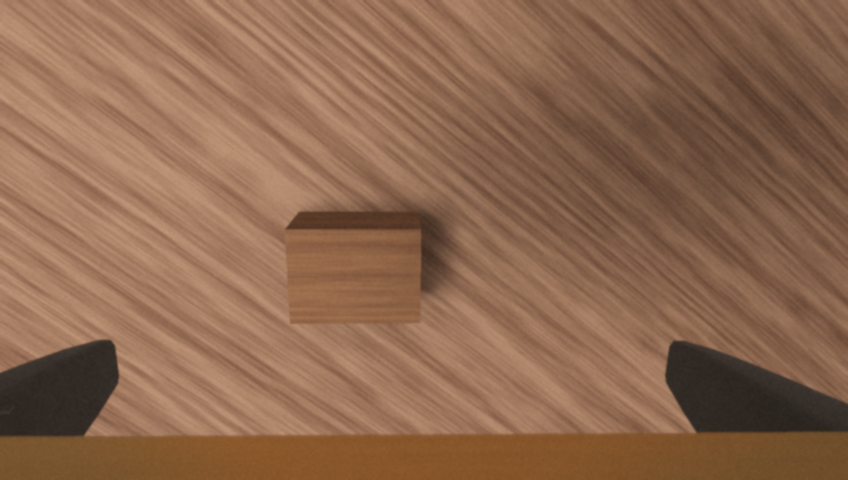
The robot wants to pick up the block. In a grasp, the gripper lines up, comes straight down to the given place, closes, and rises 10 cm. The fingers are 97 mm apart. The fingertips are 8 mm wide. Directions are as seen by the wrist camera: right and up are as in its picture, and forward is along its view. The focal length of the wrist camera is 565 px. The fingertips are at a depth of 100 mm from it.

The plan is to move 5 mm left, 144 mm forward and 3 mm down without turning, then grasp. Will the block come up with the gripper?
Yes.

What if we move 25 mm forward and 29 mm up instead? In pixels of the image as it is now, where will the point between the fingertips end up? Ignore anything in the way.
(403, 206)

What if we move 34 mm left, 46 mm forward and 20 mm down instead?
(273, 400)

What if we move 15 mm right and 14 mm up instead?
(480, 283)

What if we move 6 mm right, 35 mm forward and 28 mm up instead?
(431, 211)
